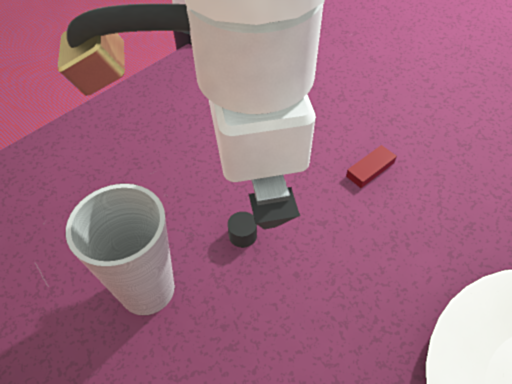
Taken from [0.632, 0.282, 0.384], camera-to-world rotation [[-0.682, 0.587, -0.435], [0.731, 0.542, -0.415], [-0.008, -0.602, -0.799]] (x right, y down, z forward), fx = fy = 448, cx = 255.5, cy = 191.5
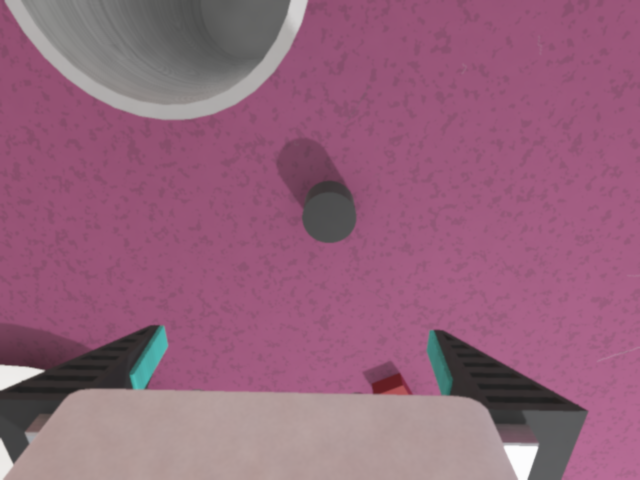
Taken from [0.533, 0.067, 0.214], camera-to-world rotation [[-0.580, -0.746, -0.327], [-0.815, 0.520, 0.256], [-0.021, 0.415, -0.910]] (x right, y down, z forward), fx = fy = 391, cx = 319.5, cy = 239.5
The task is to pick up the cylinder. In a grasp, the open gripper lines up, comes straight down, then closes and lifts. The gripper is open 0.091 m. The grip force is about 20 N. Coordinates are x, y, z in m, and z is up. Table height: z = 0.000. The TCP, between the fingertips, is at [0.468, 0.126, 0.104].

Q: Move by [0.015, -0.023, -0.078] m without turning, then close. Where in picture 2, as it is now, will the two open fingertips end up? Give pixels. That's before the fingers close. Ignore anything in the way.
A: [235, 195] and [416, 198]

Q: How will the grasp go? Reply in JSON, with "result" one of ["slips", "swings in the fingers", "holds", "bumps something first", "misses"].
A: {"result": "misses"}

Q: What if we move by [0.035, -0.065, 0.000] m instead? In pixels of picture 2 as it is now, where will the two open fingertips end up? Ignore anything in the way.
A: [244, 142] and [575, 145]

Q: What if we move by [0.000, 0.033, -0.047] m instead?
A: [154, 304] and [344, 307]
